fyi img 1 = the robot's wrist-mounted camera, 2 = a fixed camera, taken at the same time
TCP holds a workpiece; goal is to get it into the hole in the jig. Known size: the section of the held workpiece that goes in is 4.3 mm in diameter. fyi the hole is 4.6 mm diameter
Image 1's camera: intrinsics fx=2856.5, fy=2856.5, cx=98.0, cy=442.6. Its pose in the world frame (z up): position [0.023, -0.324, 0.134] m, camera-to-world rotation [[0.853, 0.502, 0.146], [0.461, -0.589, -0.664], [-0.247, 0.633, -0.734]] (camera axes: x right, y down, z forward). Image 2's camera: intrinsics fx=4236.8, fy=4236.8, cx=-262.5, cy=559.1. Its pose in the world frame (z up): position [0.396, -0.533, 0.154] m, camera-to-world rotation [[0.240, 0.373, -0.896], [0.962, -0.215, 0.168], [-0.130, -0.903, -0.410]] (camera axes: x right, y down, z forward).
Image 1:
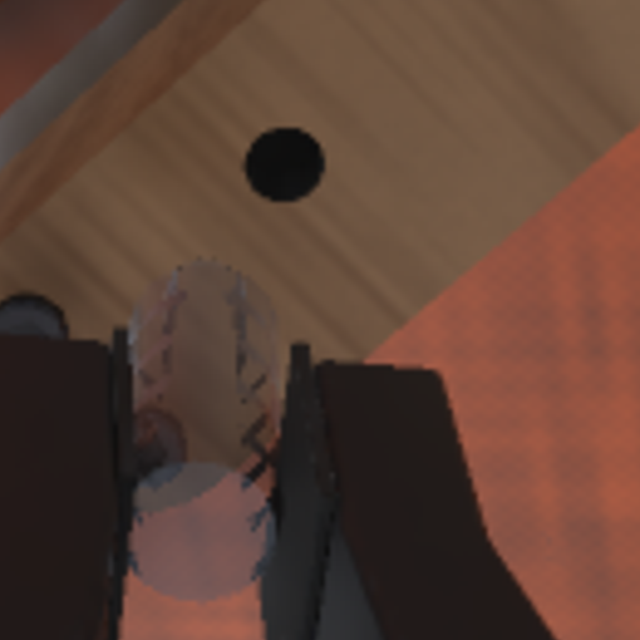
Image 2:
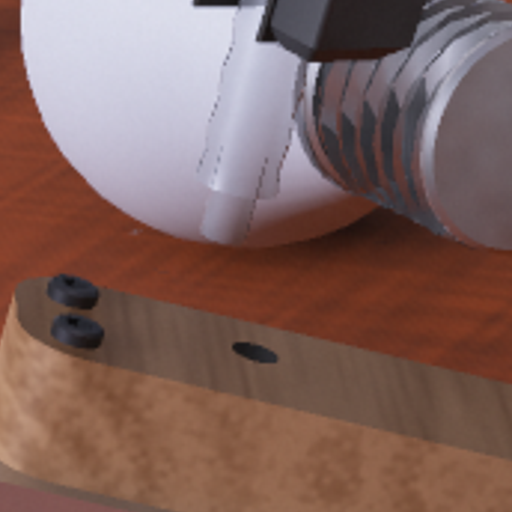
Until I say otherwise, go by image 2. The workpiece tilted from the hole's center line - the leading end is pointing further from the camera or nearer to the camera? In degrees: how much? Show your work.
If it were straight, the workpiece would be seen about 72° from end-on
It's seen about 74° from end-on
Its back end leans 74 - 72 = 2° further from the camera, so its leading end points nearer to the camera
So: 2° nearer
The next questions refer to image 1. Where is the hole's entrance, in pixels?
[284, 165]
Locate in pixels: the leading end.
[205, 294]
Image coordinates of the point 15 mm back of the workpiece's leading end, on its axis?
[201, 412]
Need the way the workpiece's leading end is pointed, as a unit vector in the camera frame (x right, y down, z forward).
[0.05, -0.43, 0.90]
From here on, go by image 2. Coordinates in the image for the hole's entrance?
[255, 352]
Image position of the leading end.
[222, 236]
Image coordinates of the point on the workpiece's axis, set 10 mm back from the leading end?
[248, 134]
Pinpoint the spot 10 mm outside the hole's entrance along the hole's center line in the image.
[286, 254]
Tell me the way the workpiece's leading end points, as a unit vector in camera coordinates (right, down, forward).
[-0.20, 0.91, 0.38]
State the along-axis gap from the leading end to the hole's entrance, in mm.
10.0
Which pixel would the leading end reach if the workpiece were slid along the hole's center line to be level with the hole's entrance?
[192, 335]
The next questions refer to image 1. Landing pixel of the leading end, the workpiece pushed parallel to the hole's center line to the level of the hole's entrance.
[197, 225]
